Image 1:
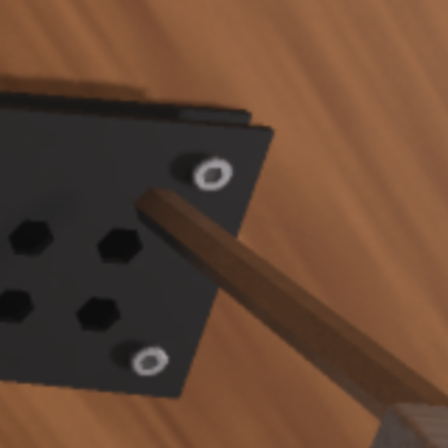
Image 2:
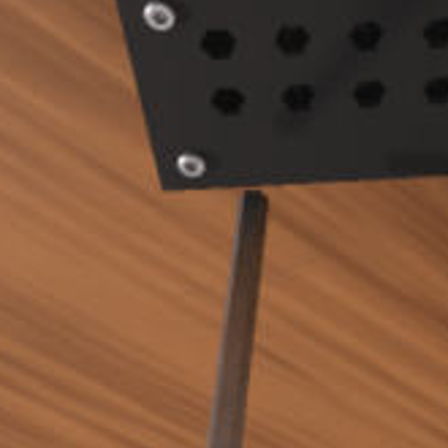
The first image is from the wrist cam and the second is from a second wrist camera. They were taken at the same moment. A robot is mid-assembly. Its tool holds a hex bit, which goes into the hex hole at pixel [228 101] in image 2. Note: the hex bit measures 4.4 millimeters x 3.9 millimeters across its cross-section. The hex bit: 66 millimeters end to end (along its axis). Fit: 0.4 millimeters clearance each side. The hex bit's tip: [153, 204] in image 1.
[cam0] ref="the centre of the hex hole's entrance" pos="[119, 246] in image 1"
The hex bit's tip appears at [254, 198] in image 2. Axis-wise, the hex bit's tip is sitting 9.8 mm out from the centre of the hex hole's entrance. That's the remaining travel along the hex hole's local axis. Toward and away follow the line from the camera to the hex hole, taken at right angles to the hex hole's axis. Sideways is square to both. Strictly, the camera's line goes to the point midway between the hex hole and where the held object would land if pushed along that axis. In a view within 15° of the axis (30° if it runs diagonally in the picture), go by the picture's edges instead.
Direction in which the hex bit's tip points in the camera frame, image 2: [0.00, -0.82, 0.58]

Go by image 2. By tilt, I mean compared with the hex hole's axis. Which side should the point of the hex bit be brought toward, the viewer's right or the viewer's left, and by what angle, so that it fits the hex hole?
The viewer's left, 3.9°

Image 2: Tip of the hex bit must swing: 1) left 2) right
1
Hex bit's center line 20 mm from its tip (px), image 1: [258, 286]
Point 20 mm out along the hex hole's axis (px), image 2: [224, 195]
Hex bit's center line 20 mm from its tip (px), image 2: [241, 303]
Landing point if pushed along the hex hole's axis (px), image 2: [255, 154]

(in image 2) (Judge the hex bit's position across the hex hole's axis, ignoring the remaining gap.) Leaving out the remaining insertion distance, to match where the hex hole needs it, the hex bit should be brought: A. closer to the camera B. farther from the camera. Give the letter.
A

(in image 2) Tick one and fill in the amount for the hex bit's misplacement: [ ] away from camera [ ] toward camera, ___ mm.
Away from camera, 9.2 mm

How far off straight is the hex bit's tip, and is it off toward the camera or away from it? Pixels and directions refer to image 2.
2.7°, toward the camera

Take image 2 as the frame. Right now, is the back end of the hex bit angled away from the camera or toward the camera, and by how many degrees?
Away from the camera, 2.7 degrees
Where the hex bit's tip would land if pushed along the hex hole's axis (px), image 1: [119, 169]
